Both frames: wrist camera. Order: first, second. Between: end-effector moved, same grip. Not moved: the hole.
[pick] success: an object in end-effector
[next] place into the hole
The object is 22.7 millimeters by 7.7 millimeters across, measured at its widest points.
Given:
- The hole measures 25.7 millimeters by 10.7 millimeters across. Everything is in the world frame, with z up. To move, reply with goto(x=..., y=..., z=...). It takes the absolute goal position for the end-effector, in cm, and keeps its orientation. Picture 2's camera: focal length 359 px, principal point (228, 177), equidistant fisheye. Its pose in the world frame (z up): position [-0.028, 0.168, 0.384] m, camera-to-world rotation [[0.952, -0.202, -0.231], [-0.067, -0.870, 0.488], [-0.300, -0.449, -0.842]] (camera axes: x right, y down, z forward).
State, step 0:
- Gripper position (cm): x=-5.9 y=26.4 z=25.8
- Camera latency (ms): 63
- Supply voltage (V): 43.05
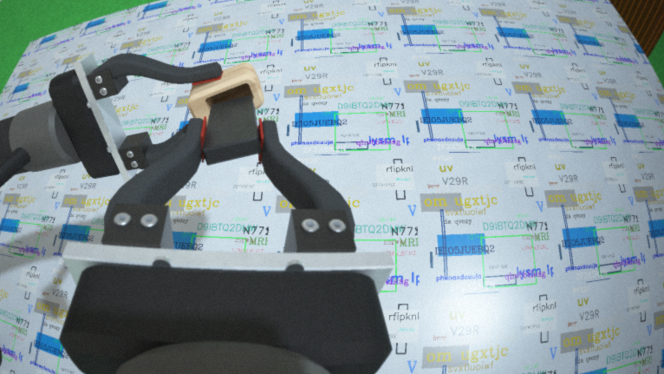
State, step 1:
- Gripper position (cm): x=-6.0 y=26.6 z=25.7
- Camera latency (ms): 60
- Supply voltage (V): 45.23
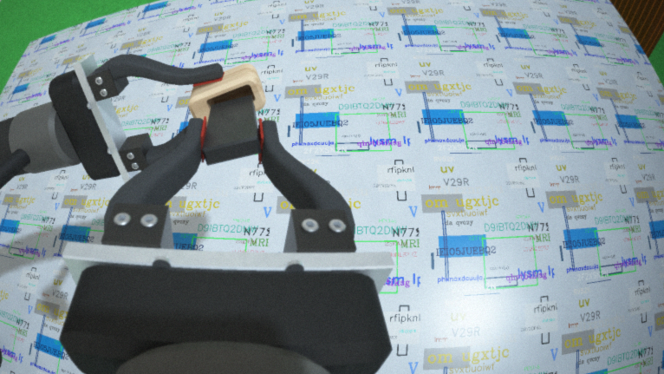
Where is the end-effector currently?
x=-6.0 y=26.6 z=25.7

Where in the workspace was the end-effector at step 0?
x=-5.9 y=26.4 z=25.8

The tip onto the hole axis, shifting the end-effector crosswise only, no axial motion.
goto(x=-6.0, y=26.7, z=25.9)
